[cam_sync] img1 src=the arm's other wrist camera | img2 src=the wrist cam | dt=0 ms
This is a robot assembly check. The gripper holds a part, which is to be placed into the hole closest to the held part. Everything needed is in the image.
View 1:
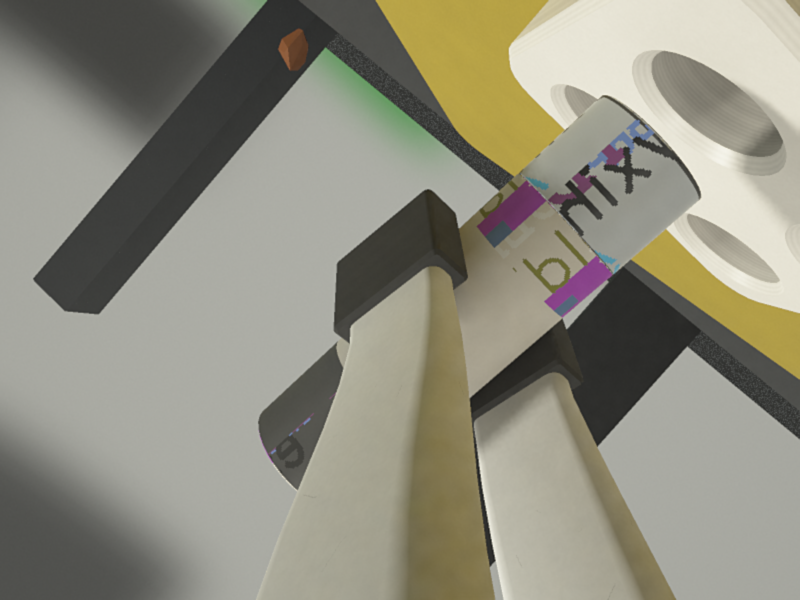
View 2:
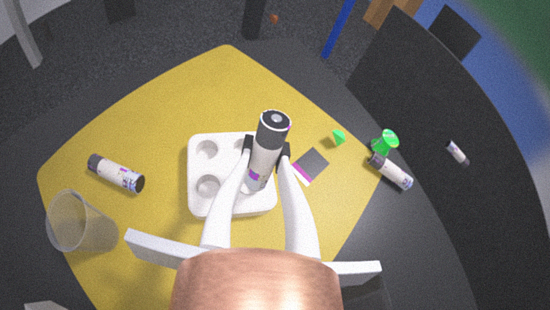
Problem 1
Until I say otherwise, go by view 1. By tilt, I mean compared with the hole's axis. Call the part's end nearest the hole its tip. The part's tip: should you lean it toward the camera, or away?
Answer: away
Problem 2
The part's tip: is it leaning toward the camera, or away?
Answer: toward
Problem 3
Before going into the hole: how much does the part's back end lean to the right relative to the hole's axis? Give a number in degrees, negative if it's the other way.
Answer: -7.4
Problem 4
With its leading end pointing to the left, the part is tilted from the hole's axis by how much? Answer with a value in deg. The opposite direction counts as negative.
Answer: -7.4
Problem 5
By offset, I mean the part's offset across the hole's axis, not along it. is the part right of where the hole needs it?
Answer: no
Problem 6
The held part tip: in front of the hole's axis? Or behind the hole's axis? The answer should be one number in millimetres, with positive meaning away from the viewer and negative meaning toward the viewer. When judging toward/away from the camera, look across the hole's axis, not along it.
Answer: -5
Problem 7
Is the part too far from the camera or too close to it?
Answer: Too close to the camera, by 5 mm.
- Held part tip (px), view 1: (652, 145)
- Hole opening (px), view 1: (704, 115)
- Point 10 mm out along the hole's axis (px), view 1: (654, 172)
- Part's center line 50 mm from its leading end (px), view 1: (375, 393)
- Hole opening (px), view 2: (249, 181)
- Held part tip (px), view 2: (255, 181)
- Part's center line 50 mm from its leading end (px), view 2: (270, 137)
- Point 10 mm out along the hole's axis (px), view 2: (250, 177)
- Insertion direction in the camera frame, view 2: [-0.22, 0.47, 0.85]
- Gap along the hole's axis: 9 mm
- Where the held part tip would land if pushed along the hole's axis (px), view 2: (254, 185)
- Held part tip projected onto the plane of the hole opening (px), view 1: (700, 91)
